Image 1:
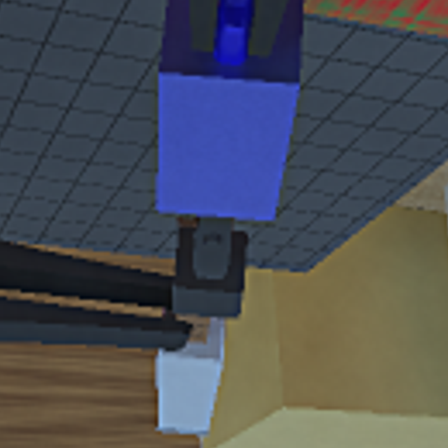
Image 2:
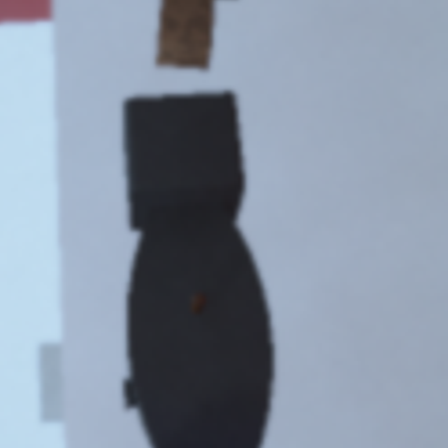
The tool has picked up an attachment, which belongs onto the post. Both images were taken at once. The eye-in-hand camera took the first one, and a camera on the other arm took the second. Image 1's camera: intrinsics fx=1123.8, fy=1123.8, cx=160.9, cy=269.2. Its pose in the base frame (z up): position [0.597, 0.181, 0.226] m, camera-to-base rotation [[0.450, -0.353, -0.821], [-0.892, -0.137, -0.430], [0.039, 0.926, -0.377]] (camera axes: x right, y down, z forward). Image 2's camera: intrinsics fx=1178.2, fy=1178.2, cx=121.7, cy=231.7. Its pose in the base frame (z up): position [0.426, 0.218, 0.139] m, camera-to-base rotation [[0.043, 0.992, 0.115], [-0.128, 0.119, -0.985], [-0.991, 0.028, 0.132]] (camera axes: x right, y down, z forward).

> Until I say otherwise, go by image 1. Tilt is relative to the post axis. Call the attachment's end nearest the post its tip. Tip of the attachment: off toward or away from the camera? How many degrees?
Toward, 9°

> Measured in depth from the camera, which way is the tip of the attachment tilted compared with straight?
Toward the camera

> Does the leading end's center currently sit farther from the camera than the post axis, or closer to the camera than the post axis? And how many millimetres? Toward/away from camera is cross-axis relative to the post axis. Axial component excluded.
Closer, 0.1 mm
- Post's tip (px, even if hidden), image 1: (196,296)
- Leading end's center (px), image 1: (208,287)
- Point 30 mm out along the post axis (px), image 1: (201,243)
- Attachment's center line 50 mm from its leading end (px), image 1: (222,136)
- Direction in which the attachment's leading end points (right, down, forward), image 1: [-0.01, 0.46, 0.89]
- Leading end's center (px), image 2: (177,117)
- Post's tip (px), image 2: (183,55)
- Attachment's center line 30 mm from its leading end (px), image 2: (201,373)
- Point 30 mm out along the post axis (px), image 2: (165,306)
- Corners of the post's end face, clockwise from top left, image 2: (157,40), (212,44), (208,70), (155,66)
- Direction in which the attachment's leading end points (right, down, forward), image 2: [-0.07, -0.94, 0.34]
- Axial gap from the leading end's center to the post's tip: 6.9 mm
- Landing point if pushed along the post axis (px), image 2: (181,63)
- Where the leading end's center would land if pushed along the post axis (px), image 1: (206,298)
